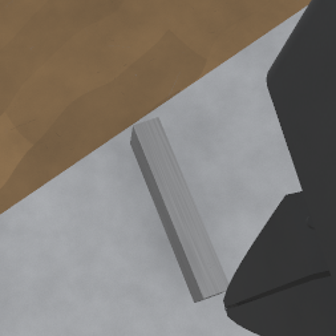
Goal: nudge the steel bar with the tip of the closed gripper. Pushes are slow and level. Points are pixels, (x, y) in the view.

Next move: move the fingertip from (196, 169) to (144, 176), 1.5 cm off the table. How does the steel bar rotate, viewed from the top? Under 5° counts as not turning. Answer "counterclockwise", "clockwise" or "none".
counterclockwise
